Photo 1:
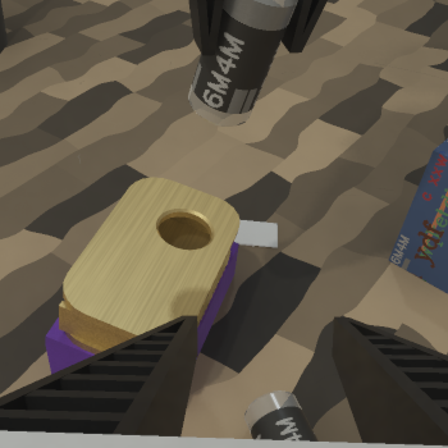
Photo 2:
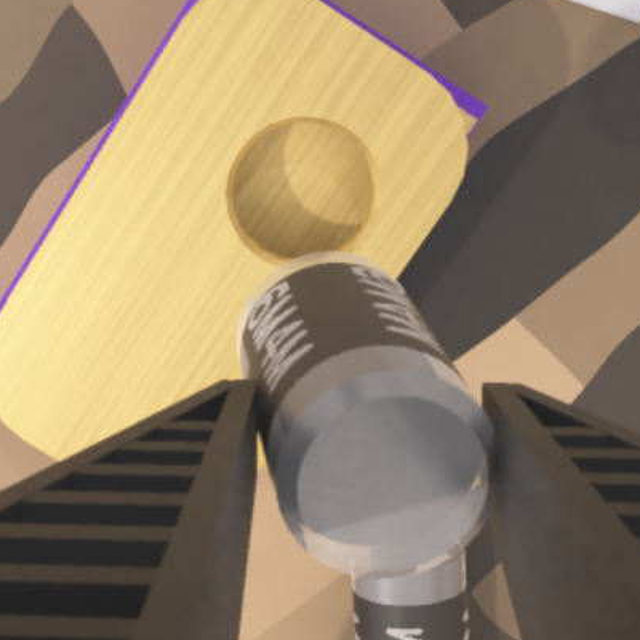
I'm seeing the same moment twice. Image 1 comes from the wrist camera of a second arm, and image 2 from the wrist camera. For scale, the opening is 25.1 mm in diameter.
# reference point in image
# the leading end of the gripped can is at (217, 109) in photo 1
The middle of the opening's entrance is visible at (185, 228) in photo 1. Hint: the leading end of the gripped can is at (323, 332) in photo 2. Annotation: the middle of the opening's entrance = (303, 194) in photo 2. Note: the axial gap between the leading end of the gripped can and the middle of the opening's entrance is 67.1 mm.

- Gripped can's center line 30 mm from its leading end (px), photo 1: (245, 33)
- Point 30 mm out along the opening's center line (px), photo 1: (197, 176)
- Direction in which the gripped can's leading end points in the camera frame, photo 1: [-0.25, 0.58, 0.78]
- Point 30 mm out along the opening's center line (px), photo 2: (314, 227)
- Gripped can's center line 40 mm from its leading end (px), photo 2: (378, 454)
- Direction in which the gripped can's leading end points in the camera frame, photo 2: [-0.04, -0.34, 0.94]
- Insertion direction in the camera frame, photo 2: [0.04, -0.28, 0.96]
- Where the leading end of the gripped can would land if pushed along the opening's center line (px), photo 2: (298, 233)
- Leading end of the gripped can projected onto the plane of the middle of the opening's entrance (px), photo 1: (187, 239)
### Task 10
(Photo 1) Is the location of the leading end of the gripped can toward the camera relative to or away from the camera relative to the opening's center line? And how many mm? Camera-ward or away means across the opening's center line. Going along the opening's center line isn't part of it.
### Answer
Toward, 6.8 mm
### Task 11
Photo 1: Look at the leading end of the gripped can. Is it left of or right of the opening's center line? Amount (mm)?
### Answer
Right, 1.8 mm
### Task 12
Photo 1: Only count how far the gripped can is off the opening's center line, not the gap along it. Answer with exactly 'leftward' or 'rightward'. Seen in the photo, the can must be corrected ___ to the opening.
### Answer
leftward
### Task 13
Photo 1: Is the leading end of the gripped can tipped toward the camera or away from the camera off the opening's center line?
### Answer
Away
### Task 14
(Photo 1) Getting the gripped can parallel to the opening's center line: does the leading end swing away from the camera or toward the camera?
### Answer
Toward
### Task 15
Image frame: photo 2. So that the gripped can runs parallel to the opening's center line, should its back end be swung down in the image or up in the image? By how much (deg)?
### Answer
Up, 4°
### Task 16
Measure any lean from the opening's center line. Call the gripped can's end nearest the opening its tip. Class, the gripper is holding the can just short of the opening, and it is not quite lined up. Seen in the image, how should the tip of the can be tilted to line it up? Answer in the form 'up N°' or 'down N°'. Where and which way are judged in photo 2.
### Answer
down 4°
